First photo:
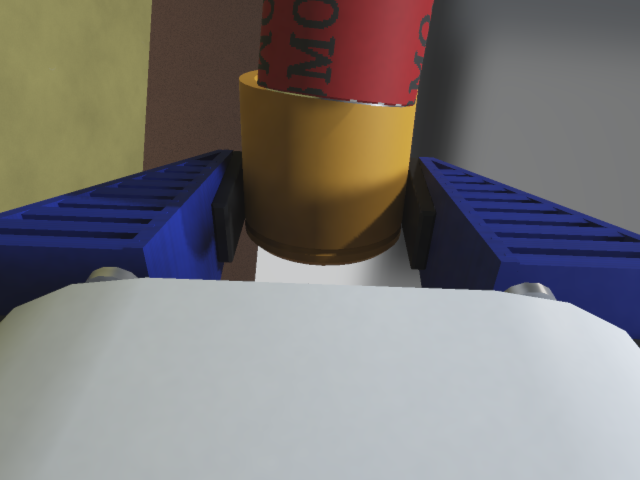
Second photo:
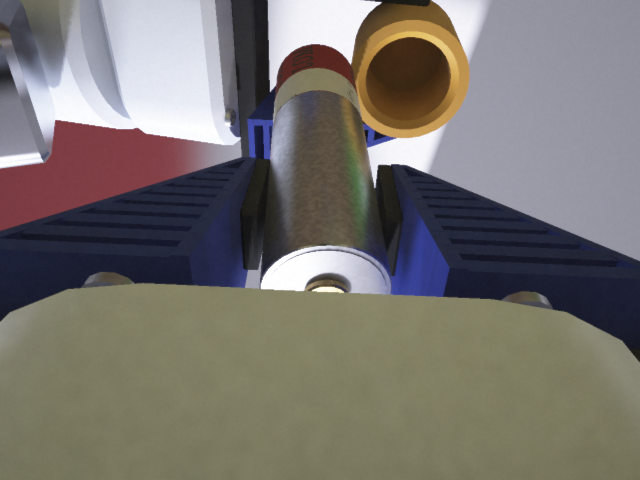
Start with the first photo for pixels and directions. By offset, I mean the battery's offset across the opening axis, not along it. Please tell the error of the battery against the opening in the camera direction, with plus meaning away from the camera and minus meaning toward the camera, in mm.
-21.5 mm
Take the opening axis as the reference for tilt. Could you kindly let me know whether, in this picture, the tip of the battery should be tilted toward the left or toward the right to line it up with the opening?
The tip should be tilted toward the right.
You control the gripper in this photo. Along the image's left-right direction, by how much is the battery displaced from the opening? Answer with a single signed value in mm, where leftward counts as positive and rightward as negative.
-1.0 mm
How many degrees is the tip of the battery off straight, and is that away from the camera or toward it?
7.9°, toward the camera
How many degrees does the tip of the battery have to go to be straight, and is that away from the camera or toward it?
7.9°, away from the camera
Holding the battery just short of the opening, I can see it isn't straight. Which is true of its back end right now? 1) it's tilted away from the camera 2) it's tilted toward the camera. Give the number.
1
